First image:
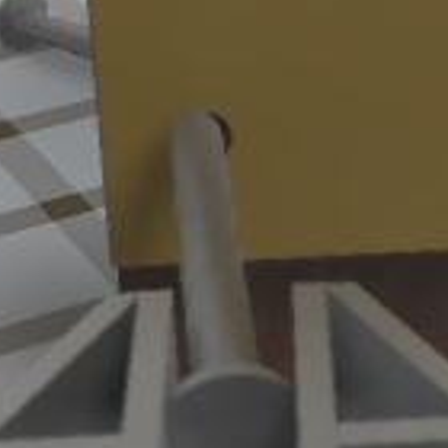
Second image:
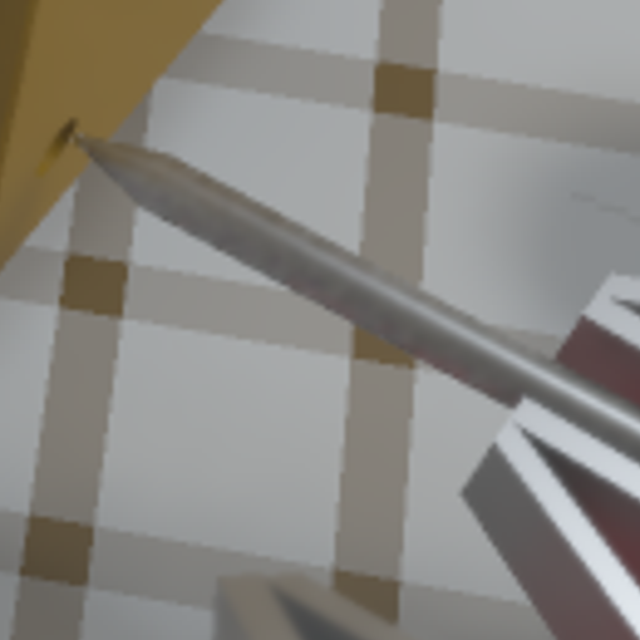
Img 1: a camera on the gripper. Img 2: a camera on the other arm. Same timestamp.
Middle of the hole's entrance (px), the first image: [202, 138]
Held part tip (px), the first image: [190, 103]
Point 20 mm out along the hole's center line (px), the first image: [196, 274]
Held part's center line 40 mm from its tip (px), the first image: [230, 413]
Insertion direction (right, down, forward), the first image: [-0.06, -0.38, 0.92]
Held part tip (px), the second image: [74, 137]
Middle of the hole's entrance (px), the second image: [56, 147]
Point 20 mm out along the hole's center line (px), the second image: [322, 318]
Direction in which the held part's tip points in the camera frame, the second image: [-0.83, -0.48, 0.27]
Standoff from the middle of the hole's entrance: 1.3 mm
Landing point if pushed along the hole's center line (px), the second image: [57, 126]
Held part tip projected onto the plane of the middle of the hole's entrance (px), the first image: [190, 95]
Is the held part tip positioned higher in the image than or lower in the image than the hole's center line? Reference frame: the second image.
Higher
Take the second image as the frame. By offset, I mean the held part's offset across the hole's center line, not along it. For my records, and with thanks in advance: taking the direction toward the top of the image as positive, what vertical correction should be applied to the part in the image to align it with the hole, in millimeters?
-1.2 mm
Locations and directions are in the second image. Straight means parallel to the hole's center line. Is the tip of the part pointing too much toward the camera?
Yes
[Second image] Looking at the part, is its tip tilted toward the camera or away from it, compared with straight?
toward
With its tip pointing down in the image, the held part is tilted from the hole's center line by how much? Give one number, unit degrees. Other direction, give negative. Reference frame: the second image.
4.1
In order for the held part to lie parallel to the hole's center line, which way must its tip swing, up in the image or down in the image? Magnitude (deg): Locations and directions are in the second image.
Up, 4.1°
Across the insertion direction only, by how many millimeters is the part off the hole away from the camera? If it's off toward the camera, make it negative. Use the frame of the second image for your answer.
-3.4 mm
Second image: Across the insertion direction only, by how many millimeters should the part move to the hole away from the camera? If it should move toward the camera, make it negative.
+3.4 mm
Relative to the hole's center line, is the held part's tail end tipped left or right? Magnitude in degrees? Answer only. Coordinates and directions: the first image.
Right, 4.6°
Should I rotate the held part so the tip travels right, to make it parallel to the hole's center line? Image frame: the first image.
Yes
